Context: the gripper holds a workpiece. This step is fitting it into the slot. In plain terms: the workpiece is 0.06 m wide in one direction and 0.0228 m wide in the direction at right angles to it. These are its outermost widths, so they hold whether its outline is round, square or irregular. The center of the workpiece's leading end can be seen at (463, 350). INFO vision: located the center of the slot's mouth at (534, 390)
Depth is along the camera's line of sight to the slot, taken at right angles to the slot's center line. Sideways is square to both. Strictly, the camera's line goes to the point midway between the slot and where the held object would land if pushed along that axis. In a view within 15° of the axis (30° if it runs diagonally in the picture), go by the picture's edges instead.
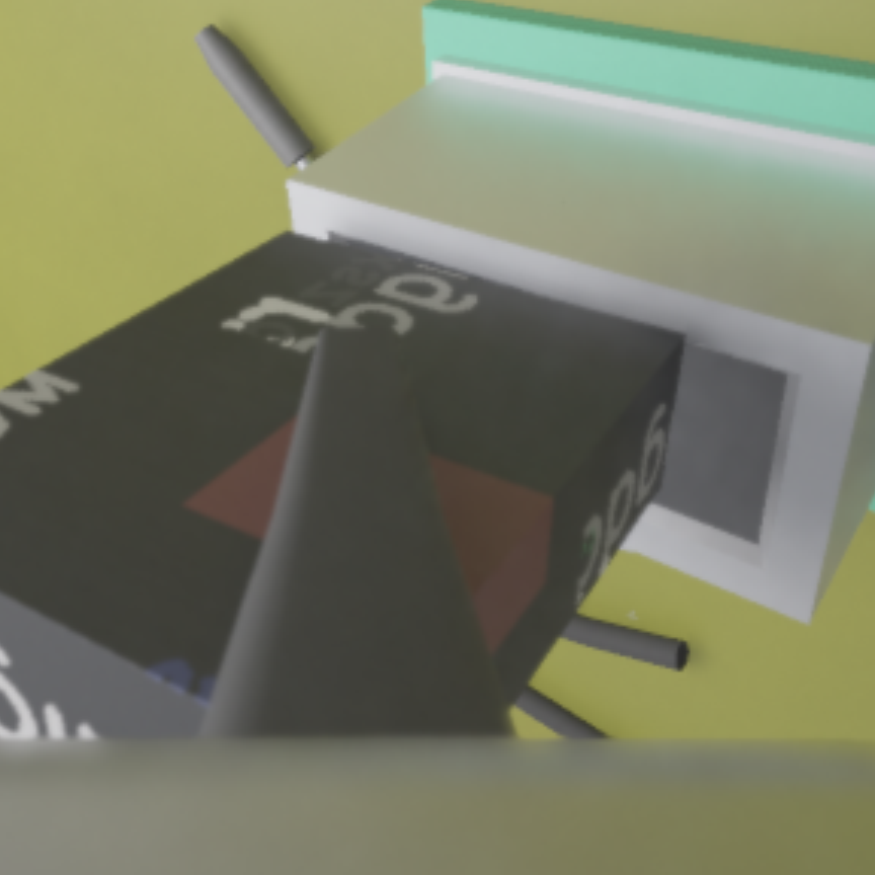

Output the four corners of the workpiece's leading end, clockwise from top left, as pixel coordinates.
(286, 229), (686, 333), (662, 486), (291, 363)

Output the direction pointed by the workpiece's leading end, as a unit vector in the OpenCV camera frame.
[0.54, -0.40, 0.74]

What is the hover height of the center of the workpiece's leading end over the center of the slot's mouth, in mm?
5.7 mm

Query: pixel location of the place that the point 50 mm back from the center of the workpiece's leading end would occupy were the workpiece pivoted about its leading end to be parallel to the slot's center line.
(224, 585)

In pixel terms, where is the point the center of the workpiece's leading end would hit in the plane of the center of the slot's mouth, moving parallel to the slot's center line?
(485, 329)

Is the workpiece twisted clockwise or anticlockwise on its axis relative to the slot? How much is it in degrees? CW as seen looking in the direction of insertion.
0.0°

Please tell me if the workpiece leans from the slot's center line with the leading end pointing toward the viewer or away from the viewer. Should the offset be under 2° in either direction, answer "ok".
Away

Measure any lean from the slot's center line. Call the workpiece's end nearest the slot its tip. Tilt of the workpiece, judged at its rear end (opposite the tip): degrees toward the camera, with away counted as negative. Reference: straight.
10.2°

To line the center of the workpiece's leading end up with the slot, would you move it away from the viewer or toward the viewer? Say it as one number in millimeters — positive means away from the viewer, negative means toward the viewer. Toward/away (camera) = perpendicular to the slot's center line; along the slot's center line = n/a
2.2

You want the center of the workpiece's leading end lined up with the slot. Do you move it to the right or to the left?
Right

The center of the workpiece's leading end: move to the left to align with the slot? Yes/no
No
